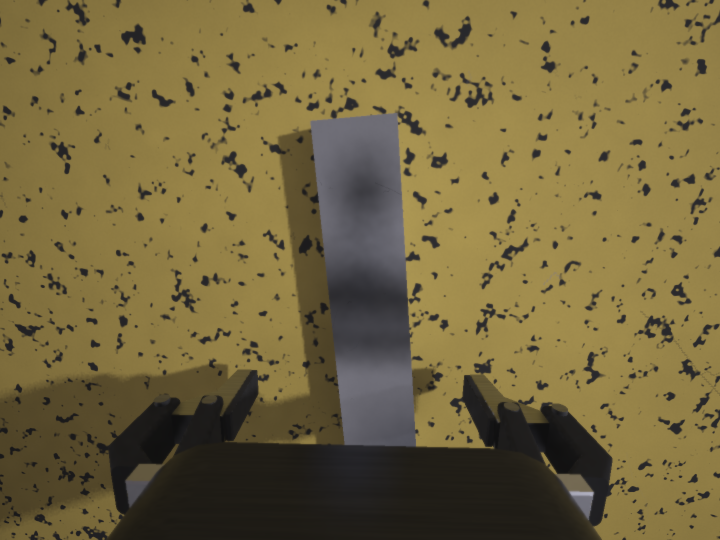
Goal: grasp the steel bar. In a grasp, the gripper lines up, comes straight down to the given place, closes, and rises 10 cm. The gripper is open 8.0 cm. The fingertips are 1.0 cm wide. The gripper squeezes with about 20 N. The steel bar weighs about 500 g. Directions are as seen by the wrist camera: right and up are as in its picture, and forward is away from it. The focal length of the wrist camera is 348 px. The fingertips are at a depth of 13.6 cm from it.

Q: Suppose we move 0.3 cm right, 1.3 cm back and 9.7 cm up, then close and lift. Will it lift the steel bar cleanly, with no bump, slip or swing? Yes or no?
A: No

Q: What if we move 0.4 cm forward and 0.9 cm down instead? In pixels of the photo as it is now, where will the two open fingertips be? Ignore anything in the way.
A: (261, 401) and (459, 406)
